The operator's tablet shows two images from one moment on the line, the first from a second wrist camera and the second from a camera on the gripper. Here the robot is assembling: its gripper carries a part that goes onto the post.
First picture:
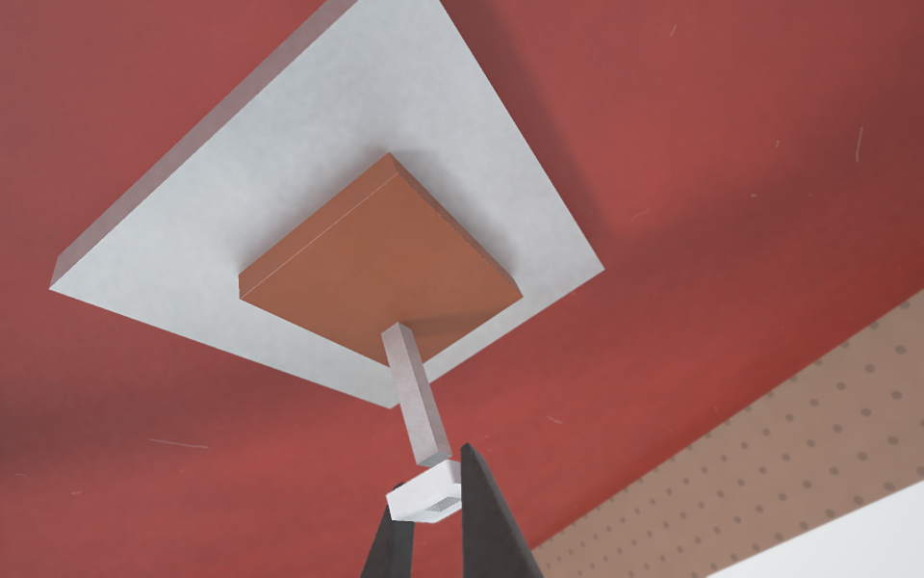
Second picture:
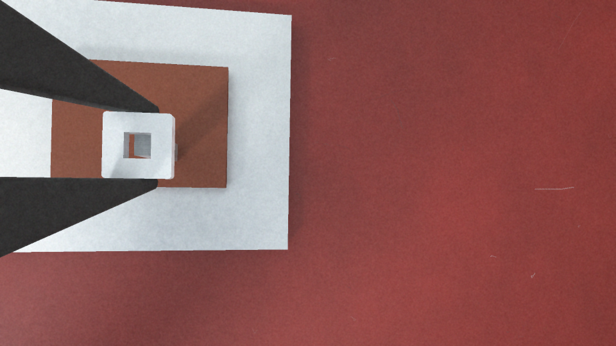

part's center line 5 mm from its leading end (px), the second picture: (138, 145)
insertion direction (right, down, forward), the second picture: [-0.16, 0.01, 0.99]
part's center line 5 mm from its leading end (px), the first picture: (442, 498)
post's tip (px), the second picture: (145, 144)
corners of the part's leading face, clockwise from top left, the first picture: (384, 495), (446, 458), (485, 468), (428, 500)
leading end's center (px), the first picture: (437, 480)
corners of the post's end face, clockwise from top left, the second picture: (134, 132), (157, 133), (157, 155), (133, 155)
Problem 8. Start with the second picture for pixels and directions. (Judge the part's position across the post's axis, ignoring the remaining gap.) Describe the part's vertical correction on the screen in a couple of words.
Move it up
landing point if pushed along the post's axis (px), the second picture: (145, 148)
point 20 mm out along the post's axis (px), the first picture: (456, 529)
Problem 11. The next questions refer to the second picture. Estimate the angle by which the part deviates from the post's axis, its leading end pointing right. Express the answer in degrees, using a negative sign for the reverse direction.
0.0
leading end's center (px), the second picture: (142, 146)
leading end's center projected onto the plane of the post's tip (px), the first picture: (431, 462)
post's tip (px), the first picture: (435, 459)
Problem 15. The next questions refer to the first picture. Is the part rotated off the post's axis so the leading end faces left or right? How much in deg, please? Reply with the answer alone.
0.0°
